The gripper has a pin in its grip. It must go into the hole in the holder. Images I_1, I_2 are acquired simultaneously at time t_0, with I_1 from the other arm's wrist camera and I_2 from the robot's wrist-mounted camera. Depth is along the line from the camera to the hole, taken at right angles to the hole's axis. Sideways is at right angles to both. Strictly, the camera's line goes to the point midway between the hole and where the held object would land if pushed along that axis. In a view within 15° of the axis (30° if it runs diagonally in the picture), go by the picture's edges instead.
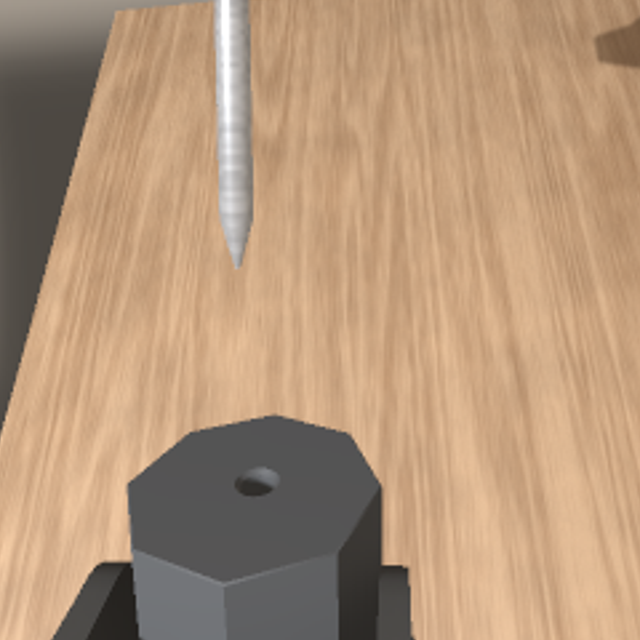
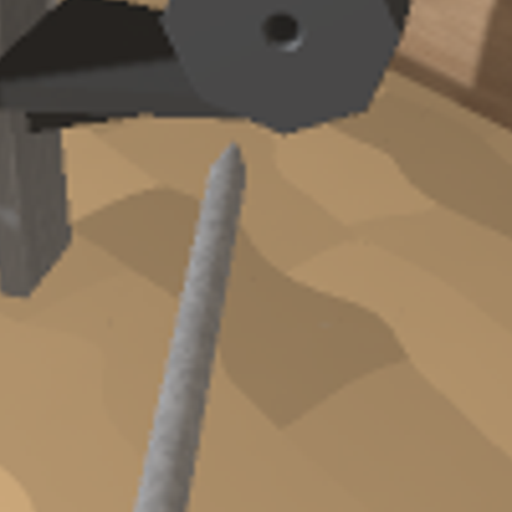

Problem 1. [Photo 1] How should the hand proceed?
Tilt the pin's rear end 7° nearer to the camera, pivoting on its tip. Shift the pin 1.0 mm to the right and 0.6 mm nearer to the camera. Then guide it straight in.
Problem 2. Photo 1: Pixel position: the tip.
(237, 268)
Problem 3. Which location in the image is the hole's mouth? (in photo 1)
(257, 482)
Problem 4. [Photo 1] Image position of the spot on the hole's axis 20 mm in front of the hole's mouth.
(249, 342)
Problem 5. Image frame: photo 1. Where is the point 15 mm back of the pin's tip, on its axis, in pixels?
(235, 148)
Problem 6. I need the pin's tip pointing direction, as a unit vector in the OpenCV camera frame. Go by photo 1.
[0.01, 1.00, 0.09]
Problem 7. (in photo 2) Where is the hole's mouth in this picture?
(283, 32)
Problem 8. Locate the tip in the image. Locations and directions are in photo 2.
(234, 143)
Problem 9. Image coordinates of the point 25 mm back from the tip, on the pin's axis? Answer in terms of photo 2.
(207, 279)
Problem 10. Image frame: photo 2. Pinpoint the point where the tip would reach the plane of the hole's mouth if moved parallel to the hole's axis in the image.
(285, 25)
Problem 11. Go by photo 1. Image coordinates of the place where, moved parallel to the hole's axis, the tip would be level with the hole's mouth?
(249, 480)
